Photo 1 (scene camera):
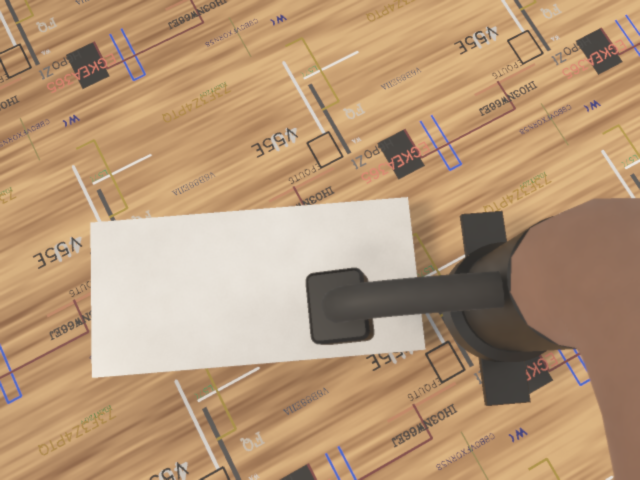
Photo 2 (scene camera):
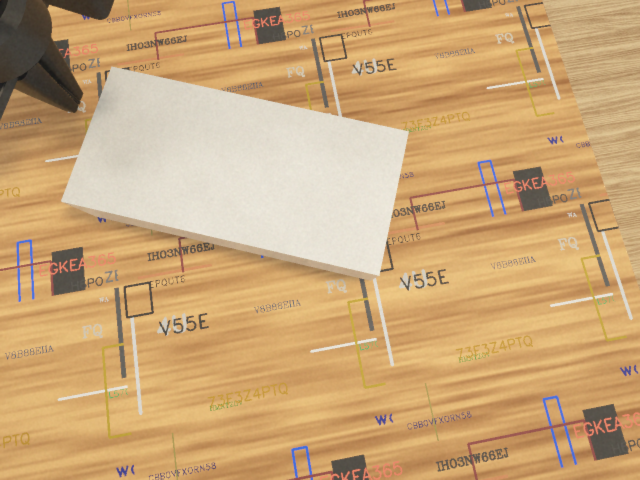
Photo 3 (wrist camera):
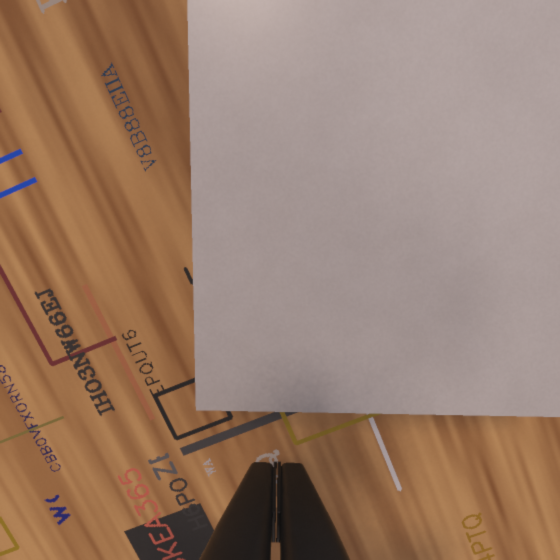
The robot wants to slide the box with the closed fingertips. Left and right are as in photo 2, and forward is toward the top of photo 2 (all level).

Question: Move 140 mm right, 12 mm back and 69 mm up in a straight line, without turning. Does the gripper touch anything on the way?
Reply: Yes
